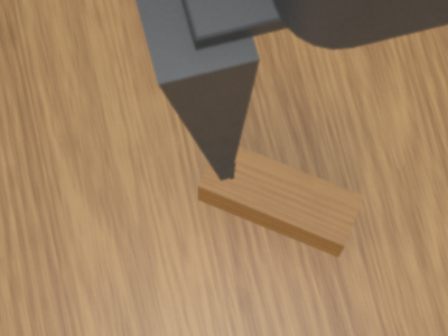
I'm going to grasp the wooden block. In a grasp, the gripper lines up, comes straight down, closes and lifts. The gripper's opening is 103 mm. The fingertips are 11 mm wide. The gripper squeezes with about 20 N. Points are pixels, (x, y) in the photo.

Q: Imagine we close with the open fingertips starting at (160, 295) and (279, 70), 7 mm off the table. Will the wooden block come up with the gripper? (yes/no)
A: yes
